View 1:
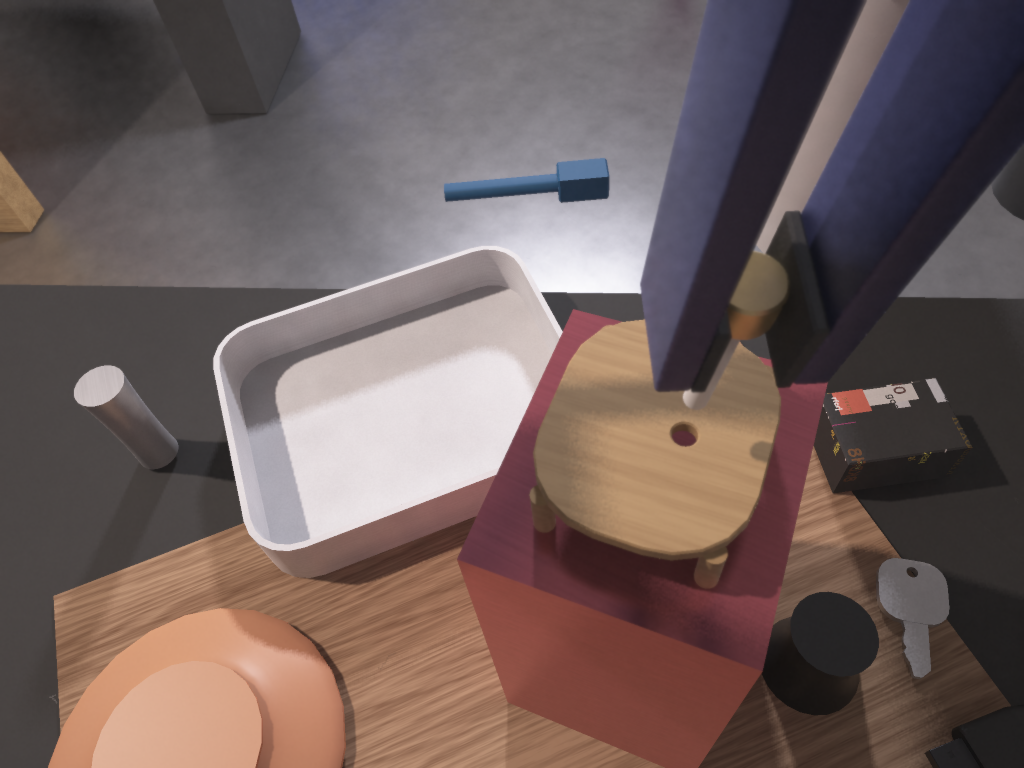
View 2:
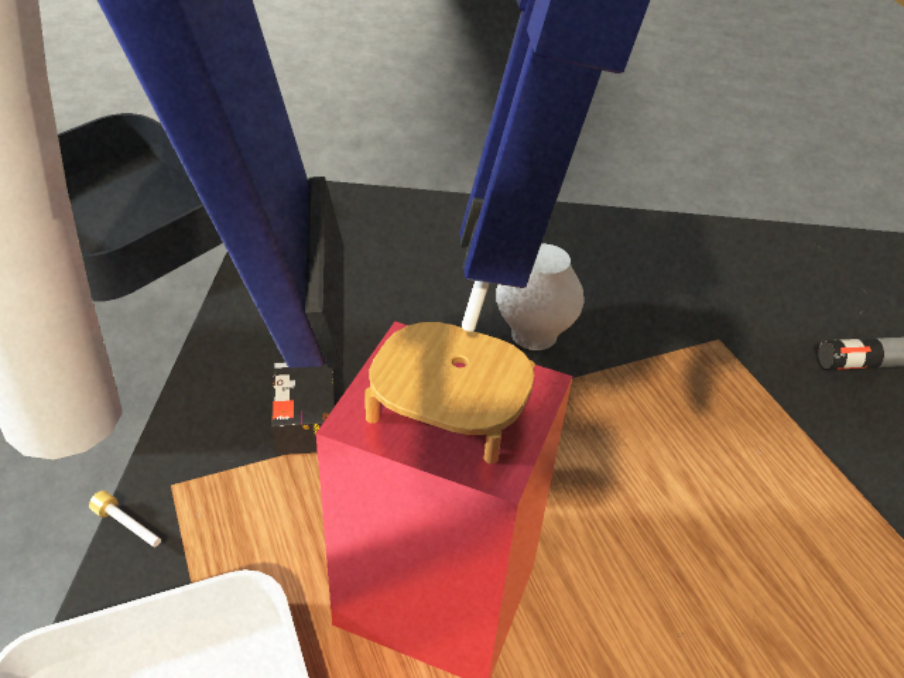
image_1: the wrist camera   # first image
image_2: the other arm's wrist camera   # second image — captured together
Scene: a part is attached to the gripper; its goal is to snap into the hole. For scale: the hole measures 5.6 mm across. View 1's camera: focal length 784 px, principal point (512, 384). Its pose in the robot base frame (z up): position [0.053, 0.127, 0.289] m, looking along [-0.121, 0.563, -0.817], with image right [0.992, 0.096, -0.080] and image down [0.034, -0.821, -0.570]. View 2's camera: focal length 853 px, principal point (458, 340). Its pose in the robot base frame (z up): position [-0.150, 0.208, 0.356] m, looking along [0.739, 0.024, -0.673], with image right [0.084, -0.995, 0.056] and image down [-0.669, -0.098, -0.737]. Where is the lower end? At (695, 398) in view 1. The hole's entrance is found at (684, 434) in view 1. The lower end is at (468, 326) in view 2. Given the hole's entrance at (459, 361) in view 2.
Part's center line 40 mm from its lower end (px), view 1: (748, 287)
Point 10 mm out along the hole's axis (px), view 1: (689, 408)
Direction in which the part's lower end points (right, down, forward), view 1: [0.02, 0.42, 0.91]
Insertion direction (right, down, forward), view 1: [0.08, 0.57, 0.82]
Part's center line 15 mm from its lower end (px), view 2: (479, 292)
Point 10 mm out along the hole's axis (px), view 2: (461, 340)
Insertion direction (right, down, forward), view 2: [-0.06, 0.74, 0.67]
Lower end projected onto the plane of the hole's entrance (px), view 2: (465, 361)
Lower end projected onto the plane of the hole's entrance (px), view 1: (686, 442)
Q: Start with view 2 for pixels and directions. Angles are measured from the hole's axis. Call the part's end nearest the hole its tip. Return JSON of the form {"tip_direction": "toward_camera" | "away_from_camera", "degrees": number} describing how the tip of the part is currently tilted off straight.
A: {"tip_direction": "toward_camera", "degrees": 4}
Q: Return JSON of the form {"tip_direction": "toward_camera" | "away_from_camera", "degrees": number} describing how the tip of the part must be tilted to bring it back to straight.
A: {"tip_direction": "away_from_camera", "degrees": 4}
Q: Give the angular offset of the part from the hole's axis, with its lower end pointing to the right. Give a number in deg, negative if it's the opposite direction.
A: -10
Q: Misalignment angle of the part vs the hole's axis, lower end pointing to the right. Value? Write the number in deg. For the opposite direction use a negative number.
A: -10
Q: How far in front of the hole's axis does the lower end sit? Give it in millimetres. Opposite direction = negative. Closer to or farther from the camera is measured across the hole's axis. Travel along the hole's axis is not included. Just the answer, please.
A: 0
